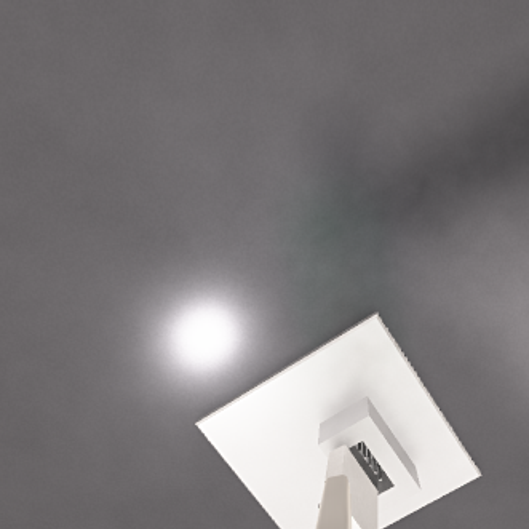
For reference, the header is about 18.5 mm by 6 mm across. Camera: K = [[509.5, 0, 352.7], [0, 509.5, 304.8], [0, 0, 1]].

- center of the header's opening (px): (370, 468)
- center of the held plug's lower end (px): (353, 471)
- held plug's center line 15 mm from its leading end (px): (351, 503)
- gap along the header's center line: 2.4 mm
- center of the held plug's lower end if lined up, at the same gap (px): (370, 473)
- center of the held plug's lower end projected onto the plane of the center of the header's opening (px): (353, 466)

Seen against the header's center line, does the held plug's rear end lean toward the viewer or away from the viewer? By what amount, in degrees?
toward, 1°

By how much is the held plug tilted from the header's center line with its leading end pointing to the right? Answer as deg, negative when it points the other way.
3

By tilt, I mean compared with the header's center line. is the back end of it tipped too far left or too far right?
left

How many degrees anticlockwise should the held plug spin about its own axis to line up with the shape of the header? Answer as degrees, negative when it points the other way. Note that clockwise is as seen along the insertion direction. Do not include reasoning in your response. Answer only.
0

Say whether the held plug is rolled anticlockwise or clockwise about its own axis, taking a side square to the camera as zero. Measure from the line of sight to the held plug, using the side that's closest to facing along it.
anticlockwise
